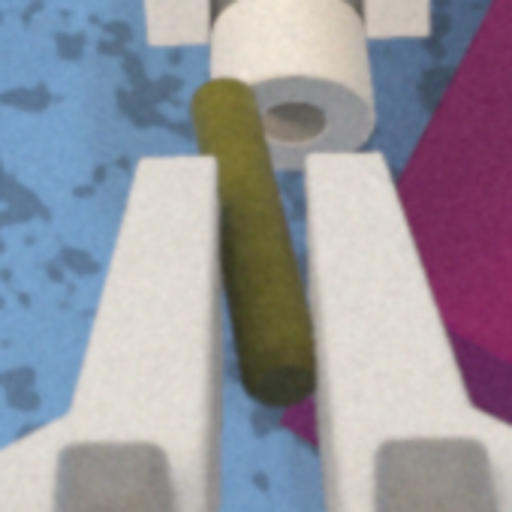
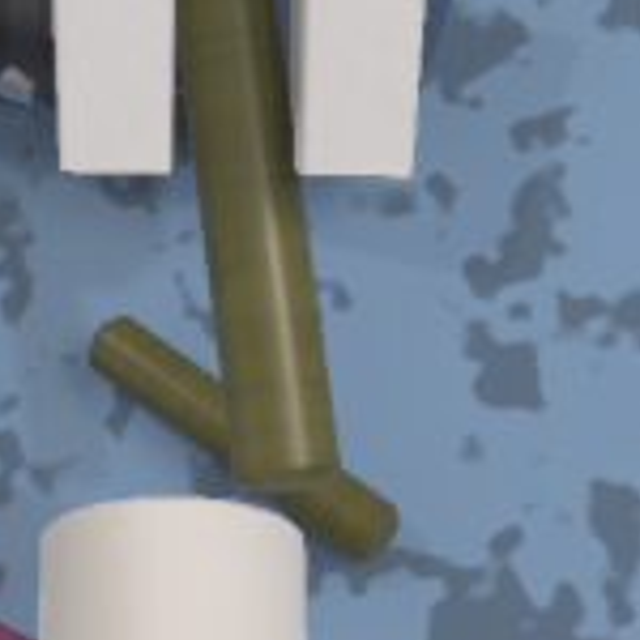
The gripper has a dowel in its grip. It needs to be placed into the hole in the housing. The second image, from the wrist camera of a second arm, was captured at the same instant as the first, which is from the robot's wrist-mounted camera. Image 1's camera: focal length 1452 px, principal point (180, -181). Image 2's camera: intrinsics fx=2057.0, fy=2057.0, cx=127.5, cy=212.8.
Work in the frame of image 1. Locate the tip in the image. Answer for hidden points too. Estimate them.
(221, 98)
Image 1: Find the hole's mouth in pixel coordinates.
(293, 124)
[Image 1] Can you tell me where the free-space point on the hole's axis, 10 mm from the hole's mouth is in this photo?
(298, 201)
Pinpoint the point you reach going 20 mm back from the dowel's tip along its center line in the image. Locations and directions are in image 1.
(249, 226)
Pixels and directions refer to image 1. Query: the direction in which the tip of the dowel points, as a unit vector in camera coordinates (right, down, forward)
[-0.11, -0.45, 0.89]
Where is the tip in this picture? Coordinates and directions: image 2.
(289, 488)
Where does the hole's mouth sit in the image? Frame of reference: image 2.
(172, 535)
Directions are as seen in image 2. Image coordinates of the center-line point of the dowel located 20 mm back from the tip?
(250, 198)
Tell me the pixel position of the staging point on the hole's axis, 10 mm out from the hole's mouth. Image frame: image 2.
(172, 400)
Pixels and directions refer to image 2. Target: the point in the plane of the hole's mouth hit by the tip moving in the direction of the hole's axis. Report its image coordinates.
(290, 506)
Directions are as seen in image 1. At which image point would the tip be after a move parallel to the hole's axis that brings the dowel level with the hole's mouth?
(221, 88)
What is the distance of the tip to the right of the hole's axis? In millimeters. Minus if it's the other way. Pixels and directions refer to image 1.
-7.8
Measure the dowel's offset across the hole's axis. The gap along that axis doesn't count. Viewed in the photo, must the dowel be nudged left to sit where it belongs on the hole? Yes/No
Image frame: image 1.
No
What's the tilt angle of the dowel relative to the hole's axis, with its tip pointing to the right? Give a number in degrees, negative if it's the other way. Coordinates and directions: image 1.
-7.4
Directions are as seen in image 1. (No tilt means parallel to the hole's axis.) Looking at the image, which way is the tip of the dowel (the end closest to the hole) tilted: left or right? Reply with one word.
left
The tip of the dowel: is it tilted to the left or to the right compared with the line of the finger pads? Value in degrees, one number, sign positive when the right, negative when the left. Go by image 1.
-7.9
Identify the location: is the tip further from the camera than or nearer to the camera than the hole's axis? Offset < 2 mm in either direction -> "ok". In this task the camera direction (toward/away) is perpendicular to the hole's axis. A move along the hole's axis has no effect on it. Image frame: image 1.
Nearer
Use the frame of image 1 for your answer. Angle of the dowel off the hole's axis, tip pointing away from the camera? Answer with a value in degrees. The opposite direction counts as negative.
14.0
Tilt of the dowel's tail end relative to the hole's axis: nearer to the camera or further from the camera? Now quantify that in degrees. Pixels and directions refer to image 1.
14.0 degrees nearer
